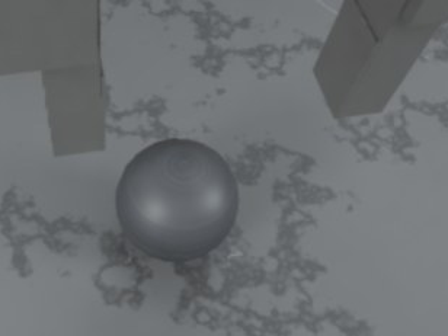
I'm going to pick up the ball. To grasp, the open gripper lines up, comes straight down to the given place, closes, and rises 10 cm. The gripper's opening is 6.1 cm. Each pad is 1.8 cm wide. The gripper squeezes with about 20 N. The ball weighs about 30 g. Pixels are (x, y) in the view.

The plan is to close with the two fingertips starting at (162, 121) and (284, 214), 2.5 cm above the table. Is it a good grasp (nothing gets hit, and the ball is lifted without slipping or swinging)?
No
